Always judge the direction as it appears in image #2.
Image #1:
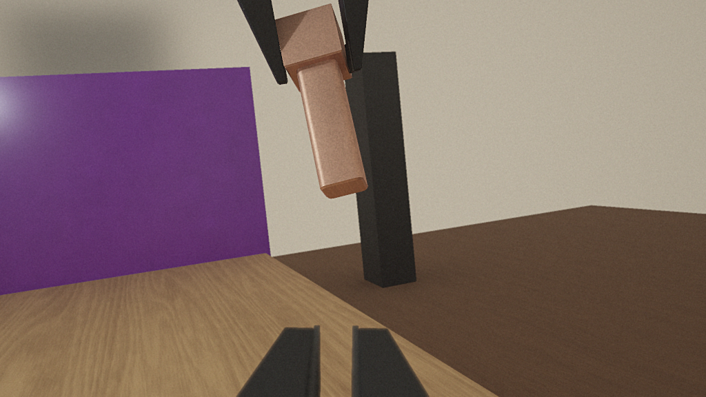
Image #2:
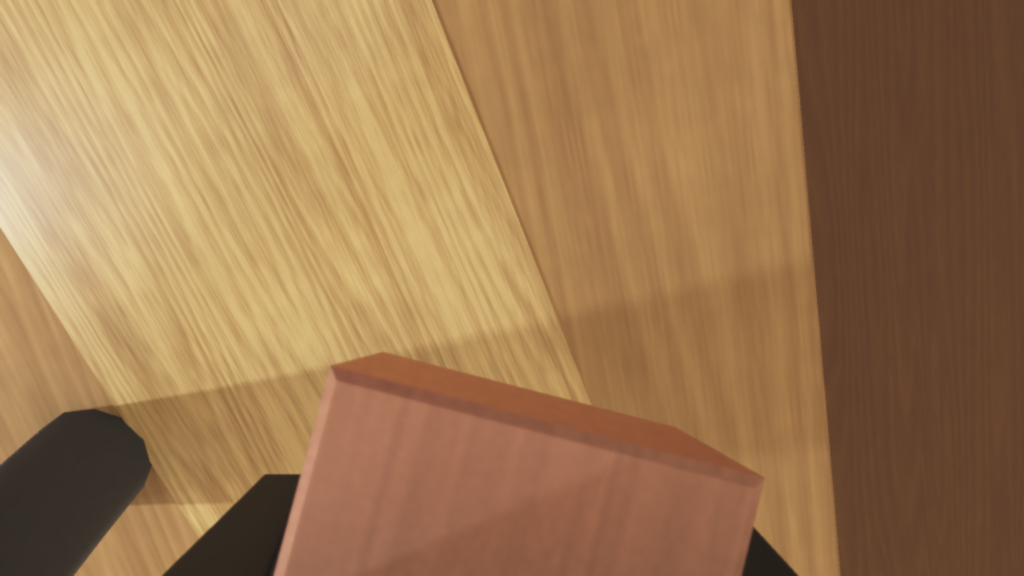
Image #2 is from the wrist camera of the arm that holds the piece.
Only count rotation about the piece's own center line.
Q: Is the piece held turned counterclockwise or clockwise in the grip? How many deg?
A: Clockwise, 14 degrees

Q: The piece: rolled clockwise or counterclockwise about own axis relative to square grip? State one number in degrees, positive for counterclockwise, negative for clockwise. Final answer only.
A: -14
